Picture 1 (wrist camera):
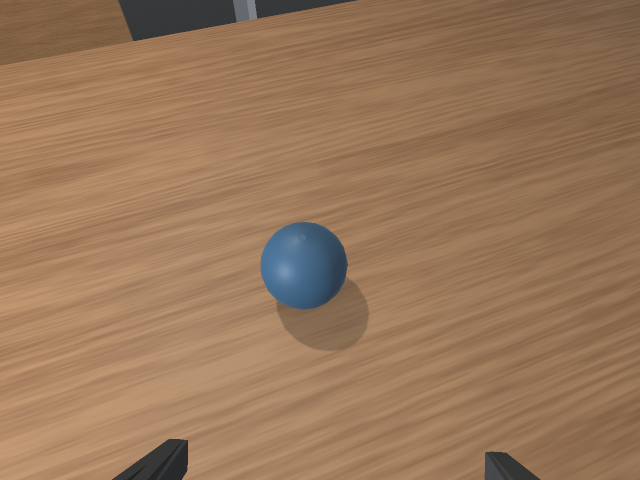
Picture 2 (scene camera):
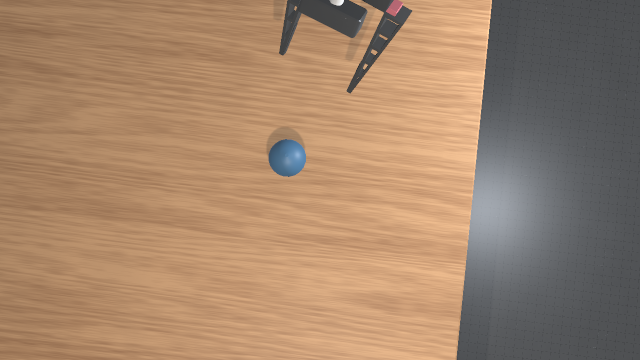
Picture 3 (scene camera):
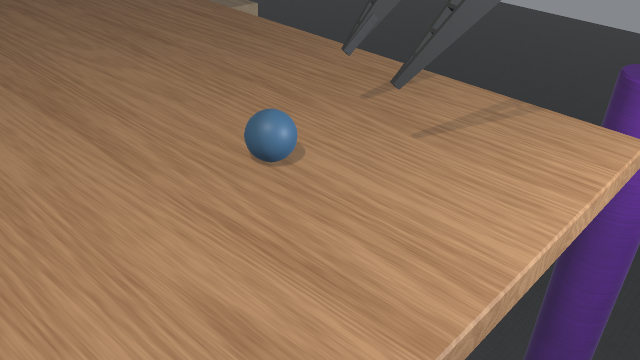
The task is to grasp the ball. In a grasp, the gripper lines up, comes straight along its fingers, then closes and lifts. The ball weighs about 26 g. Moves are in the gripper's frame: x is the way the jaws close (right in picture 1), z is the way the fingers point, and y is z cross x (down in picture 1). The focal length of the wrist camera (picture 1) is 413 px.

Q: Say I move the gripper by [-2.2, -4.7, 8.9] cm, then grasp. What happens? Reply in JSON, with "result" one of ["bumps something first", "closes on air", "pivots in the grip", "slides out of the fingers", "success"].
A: {"result": "success"}

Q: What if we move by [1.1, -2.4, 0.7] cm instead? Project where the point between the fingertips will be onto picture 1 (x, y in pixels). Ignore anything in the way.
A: [375, 367]

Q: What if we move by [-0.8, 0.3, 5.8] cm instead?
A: [316, 391]

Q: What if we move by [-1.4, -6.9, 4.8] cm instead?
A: [301, 214]
